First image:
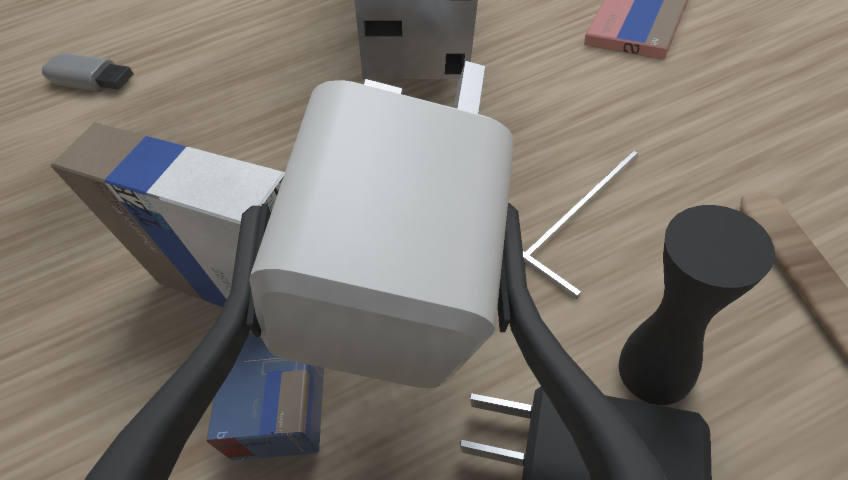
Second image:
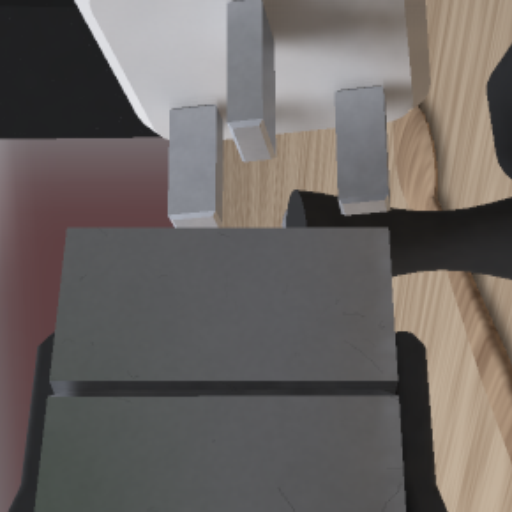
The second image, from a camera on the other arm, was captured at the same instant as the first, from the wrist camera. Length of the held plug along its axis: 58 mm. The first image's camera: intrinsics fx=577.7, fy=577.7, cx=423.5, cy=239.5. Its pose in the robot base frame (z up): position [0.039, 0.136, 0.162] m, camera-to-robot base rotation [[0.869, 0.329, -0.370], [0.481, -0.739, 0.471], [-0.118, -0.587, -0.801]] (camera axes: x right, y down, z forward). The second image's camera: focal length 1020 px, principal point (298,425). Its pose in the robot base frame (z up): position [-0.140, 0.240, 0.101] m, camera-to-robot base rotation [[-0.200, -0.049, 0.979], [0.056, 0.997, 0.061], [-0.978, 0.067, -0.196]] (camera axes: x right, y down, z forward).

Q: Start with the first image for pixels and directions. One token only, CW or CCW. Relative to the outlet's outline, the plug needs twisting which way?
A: CCW

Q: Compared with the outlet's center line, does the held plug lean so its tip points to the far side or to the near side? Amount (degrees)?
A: 1° to the far side

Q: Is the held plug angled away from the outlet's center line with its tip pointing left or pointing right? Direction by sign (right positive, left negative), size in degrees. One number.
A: +10

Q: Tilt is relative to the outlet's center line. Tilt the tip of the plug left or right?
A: Left

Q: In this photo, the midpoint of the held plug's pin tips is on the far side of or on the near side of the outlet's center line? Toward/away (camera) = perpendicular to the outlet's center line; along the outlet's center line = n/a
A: Far side

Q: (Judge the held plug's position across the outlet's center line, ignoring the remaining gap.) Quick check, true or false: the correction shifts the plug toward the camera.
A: True

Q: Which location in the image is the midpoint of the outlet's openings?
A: (416,28)

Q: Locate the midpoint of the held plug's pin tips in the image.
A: (416,97)

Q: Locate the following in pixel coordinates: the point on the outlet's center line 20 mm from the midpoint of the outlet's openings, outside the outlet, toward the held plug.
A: (417,95)

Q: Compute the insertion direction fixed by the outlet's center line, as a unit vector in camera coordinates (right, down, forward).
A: [-0.02, -0.88, 0.48]

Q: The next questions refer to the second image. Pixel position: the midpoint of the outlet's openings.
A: (233,302)

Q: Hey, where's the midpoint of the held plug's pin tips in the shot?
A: (264,178)

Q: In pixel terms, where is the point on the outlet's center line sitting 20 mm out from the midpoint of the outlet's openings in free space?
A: (237,162)

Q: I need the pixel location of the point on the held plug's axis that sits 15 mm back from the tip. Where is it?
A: (263,69)

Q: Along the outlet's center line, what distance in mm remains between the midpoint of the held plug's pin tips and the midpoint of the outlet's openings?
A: 18 mm

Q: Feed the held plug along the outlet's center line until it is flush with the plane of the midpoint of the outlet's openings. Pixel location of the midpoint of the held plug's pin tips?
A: (264,301)

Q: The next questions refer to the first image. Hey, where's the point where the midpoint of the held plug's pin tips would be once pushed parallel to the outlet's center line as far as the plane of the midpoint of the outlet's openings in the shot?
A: (415,39)
